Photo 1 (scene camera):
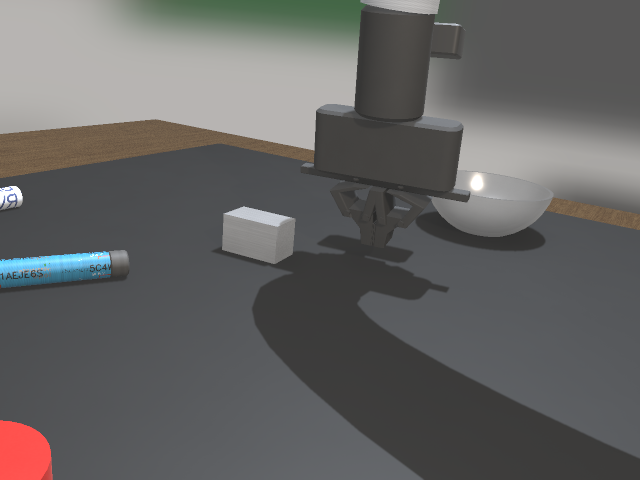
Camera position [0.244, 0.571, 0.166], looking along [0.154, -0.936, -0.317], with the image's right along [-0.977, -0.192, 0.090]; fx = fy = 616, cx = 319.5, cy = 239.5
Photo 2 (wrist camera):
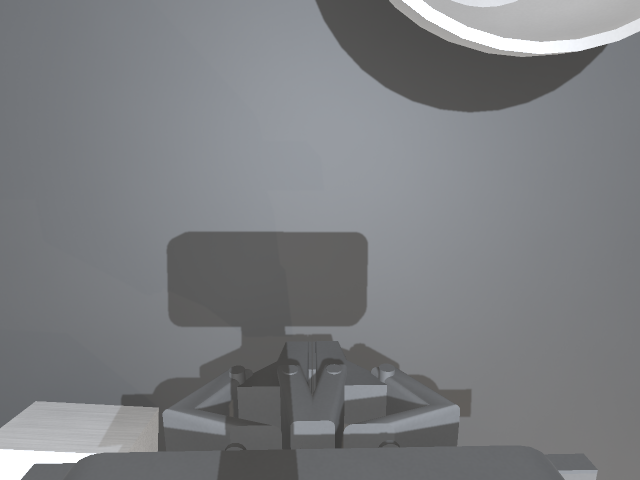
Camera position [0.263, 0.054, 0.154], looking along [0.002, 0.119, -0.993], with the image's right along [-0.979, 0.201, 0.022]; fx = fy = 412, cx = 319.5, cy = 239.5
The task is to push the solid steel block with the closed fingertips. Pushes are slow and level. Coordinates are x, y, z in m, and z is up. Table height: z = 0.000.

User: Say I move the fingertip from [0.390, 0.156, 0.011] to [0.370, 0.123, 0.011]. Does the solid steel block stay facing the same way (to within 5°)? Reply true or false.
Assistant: false
